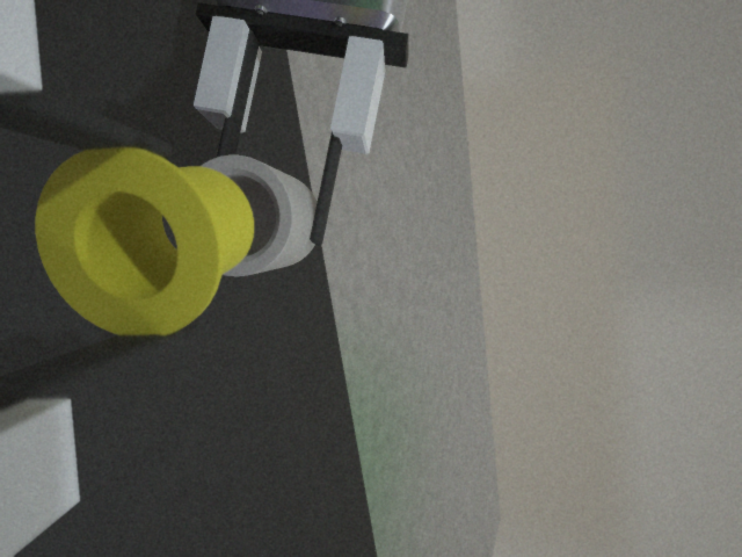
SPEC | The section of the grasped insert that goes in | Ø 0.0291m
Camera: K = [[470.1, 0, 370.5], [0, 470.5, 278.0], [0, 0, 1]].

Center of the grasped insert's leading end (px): [201, 222]
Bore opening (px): [233, 216]
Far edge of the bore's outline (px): [193, 212]
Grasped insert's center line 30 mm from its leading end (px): [132, 245]
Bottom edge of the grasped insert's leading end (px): [203, 274]
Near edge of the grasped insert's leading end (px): [253, 227]
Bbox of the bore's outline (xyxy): [193, 174, 274, 258]
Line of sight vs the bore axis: 22 degrees
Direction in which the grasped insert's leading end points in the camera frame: [0.13, -0.27, 0.95]
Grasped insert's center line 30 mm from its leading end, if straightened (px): [134, 217]
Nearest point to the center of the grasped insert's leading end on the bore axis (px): [175, 210]
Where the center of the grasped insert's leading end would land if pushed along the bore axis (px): [253, 225]
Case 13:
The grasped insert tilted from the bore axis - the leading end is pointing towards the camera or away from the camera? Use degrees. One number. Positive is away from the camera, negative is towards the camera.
-1
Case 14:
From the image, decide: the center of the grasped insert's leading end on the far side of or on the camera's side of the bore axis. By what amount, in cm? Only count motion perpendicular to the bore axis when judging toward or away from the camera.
Camera's side, 0.7 cm
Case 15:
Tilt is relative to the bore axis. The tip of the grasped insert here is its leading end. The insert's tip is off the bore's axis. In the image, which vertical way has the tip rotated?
Up
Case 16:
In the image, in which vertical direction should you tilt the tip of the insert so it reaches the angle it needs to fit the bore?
Down
